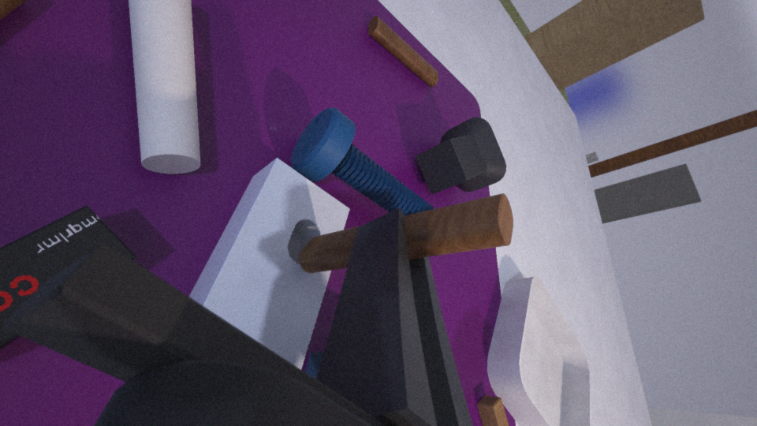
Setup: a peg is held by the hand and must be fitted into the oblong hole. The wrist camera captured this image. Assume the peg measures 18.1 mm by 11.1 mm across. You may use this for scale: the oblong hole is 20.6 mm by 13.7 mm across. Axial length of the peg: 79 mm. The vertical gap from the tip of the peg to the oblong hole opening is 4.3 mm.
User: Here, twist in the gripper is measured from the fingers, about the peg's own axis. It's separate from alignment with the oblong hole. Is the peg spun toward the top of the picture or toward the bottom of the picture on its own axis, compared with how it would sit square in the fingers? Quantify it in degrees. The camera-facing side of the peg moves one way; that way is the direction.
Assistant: 13 degrees up

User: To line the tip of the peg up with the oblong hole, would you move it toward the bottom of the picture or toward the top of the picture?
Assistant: up

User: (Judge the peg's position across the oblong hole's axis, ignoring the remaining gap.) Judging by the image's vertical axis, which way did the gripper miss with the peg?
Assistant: Down

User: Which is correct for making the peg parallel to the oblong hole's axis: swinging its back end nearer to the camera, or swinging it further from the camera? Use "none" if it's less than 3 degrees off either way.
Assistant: nearer

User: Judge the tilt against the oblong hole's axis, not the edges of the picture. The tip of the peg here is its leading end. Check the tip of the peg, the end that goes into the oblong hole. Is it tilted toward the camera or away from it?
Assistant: Toward the camera

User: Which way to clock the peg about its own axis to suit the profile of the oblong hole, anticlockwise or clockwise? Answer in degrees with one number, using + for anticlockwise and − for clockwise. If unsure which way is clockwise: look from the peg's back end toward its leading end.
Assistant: 22

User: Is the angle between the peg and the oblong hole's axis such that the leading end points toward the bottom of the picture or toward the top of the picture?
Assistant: up

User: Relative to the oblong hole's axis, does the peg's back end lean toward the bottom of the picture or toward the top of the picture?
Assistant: down

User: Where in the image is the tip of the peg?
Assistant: (314, 254)

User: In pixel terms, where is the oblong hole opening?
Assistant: (305, 241)

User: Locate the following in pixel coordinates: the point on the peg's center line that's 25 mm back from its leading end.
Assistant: (360, 245)

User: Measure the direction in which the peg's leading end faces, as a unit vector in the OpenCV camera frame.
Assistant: [-0.80, 0.20, 0.57]

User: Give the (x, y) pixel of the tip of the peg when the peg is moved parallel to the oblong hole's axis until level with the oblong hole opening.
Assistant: (308, 256)

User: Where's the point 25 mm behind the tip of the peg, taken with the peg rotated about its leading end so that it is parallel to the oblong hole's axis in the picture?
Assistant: (352, 241)
